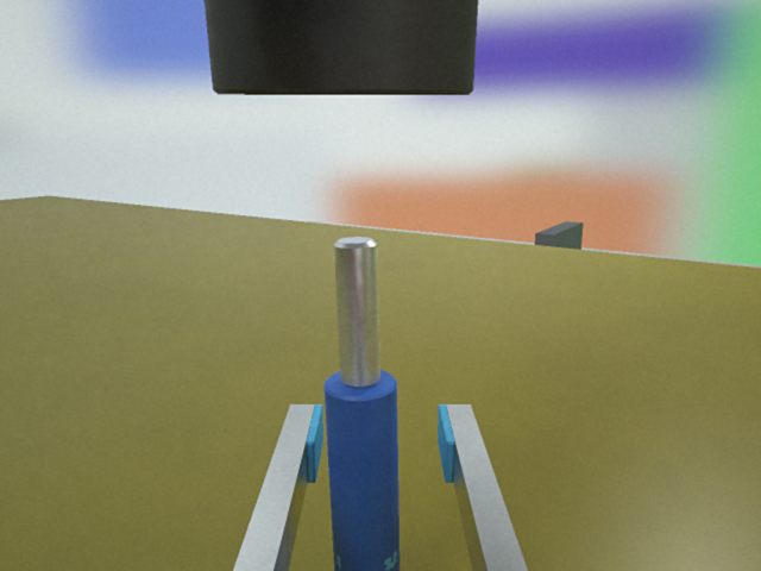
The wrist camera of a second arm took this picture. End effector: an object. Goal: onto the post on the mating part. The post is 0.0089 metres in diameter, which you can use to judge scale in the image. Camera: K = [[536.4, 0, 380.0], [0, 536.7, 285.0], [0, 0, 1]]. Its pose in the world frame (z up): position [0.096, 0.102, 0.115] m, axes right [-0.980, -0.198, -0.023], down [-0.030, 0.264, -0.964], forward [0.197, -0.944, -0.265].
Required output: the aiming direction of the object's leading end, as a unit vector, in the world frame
[0.04, -0.07, -1.00]
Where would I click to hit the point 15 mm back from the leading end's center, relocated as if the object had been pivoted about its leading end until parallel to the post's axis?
(341, 5)
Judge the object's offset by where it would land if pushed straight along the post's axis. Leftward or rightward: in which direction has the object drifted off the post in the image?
Leftward
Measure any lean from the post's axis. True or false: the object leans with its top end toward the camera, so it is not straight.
True
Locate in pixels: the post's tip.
(355, 240)
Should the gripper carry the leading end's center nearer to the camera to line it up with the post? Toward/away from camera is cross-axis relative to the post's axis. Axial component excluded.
No
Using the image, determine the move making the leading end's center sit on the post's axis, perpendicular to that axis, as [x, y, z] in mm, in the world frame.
[0.0, -3.8, 0.0]
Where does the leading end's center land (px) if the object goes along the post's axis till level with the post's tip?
(350, 243)
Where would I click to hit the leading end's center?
(344, 94)
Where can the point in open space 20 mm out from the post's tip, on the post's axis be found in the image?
(351, 138)
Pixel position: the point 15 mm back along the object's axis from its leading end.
(343, 4)
